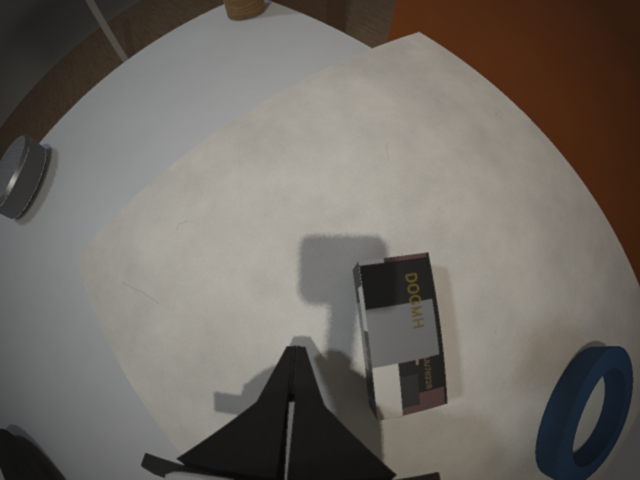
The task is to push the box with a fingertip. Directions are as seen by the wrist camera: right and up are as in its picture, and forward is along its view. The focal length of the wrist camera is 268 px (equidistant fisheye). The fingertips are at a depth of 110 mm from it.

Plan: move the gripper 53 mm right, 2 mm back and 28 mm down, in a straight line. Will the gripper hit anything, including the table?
Yes

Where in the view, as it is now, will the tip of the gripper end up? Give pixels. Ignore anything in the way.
(408, 399)

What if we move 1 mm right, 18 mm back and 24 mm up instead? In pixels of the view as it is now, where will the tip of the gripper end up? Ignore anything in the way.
(293, 309)

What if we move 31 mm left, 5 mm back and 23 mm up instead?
(222, 300)

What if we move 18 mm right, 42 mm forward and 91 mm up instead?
(333, 166)
